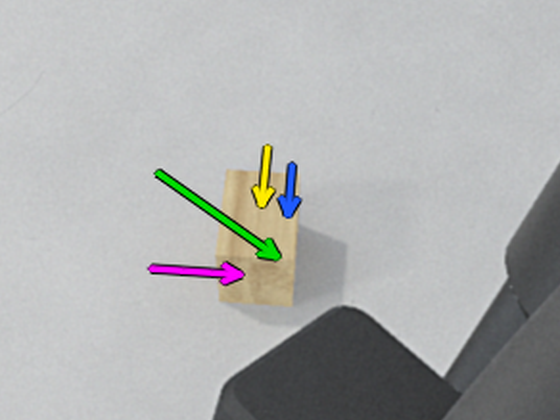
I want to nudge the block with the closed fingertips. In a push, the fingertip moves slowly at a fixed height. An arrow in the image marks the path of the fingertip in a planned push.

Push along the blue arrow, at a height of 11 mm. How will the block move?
It slides, and turns clockwise by about 20° (seen from above).

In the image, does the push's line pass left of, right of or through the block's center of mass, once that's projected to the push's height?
Right of it

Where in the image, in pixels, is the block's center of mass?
[259, 238]

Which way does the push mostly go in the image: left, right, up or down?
down
